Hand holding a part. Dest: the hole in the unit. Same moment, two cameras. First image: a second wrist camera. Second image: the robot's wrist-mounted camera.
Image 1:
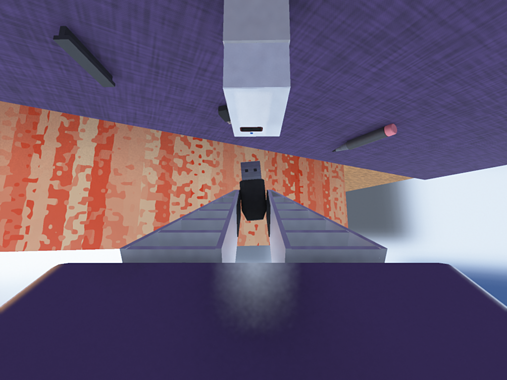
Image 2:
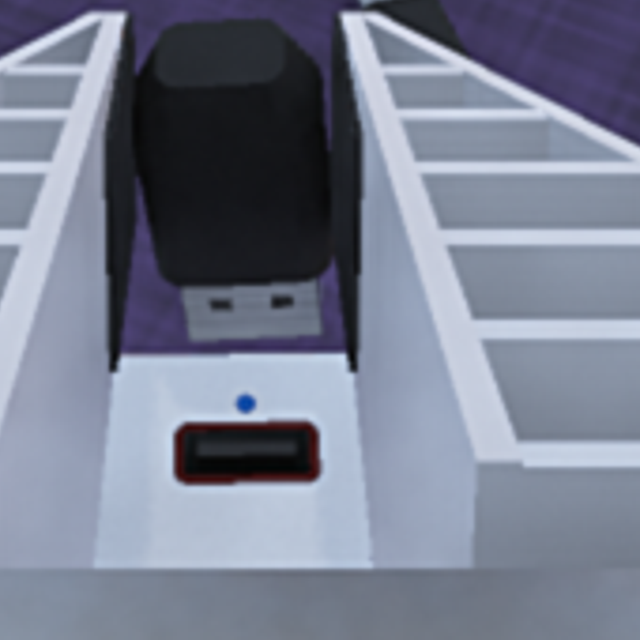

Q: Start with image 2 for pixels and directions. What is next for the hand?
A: Tilt the part's tail end 5° right, pivoting on its tip. Move the part 0.7 mm left and 1.4 mm closer to the camera. Then slide it straight in.

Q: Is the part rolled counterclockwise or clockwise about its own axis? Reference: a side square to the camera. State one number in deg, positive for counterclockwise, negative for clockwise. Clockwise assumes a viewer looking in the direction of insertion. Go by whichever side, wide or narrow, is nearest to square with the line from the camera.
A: -6
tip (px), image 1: (250,162)
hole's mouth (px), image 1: (251,129)
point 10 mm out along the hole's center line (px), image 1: (251,144)
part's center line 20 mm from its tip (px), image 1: (252,194)
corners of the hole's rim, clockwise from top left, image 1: (241,127), (261,127), (261,130), (241,131)
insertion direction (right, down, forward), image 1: [0.00, -0.98, 0.19]
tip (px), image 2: (256,318)
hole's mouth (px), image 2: (247,452)
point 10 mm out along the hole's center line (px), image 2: (247,398)
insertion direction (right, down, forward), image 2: [0.00, 0.69, 0.73]
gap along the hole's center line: 21.4 mm
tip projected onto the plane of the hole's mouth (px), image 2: (254,439)
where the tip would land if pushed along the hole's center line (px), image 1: (250,130)

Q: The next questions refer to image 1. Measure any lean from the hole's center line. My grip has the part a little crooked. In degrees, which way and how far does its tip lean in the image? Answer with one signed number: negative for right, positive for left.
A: 5°
